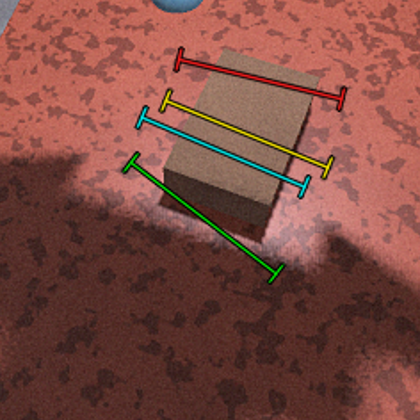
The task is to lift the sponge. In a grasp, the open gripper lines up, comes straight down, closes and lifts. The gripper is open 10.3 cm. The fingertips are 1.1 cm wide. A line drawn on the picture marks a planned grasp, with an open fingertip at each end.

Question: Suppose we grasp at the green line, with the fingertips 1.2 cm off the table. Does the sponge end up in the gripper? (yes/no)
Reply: no
